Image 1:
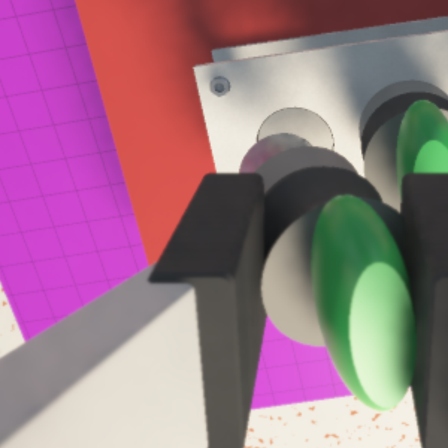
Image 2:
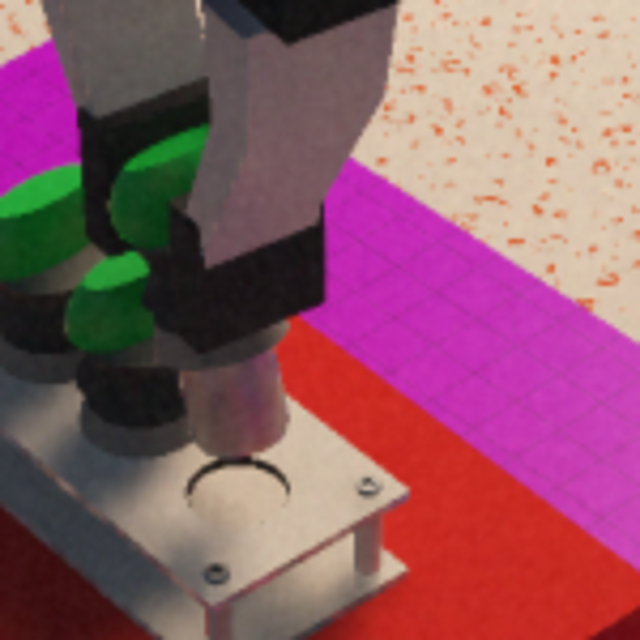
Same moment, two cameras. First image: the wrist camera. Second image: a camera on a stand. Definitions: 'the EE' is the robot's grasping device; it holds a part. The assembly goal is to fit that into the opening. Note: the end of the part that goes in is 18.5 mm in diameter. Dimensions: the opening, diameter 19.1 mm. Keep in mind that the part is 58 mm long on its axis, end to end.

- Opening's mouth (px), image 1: [295, 144]
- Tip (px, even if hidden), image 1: [277, 169]
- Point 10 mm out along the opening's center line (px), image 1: [292, 159]
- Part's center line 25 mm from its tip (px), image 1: [309, 220]
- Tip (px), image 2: [243, 438]
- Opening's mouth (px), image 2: [237, 491]
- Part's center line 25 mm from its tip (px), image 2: [215, 315]
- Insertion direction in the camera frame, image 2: [0.07, 0.67, 0.74]
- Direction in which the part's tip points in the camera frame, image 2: [0.23, 0.83, 0.50]
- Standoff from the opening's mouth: 15 mm
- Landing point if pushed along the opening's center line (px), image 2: [245, 499]
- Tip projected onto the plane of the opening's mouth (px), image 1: [283, 144]
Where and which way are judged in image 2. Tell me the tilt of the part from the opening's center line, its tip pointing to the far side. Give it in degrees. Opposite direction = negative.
-16.3
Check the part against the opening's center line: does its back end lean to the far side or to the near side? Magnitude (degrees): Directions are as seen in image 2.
16.3 deg to the far side
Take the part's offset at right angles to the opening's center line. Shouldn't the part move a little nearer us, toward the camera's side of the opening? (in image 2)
No
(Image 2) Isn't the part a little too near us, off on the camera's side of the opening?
Yes
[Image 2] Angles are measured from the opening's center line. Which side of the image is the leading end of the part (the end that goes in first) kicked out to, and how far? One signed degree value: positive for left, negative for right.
-9.8°
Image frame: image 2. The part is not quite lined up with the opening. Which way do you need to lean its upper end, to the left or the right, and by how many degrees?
To the right, 9.8°
